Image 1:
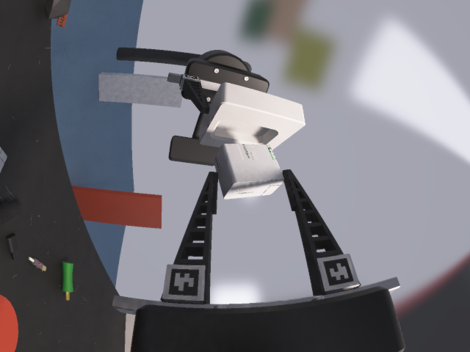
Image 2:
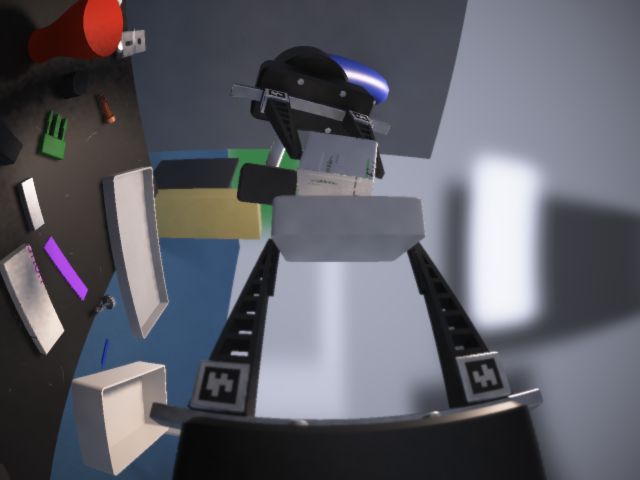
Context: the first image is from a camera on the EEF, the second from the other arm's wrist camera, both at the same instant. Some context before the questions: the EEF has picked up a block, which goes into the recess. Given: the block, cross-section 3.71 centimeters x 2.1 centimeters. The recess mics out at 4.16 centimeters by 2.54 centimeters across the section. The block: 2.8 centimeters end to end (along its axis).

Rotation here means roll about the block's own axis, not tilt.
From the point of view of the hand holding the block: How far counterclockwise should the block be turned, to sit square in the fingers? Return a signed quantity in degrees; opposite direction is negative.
22

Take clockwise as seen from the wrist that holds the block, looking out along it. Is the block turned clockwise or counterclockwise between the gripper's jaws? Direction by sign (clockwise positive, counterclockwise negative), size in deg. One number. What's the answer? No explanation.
22

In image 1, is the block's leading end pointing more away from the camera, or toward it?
Away

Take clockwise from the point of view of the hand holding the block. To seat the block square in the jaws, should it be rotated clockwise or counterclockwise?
Counterclockwise

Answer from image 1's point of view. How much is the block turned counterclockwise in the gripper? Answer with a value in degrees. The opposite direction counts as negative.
-22
